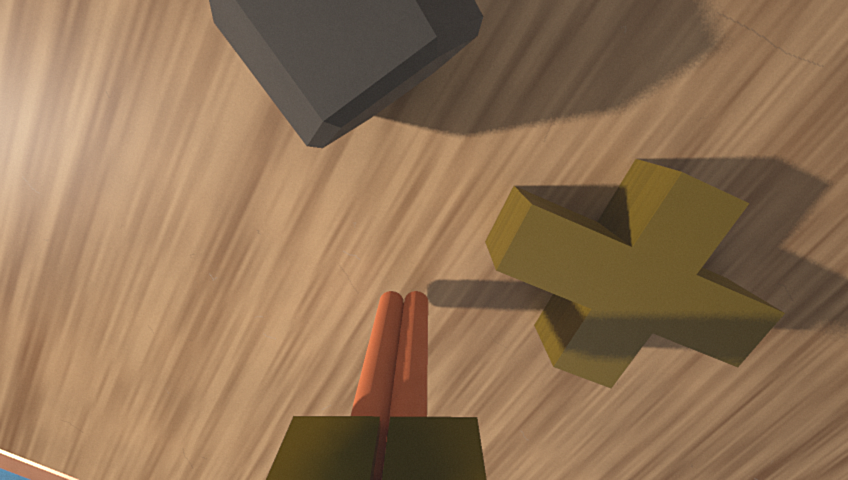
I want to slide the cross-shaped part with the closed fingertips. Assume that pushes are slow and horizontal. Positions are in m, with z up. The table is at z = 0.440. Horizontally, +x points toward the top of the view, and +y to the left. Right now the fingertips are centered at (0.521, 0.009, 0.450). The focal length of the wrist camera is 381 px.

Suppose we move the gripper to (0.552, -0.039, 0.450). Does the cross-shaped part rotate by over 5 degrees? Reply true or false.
true

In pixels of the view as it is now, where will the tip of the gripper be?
(539, 225)

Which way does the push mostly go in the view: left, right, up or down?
right

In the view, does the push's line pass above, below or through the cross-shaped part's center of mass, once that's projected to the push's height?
Above it

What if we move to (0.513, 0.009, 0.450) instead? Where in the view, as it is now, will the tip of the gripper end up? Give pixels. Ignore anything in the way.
(404, 321)

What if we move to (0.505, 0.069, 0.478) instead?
(213, 389)
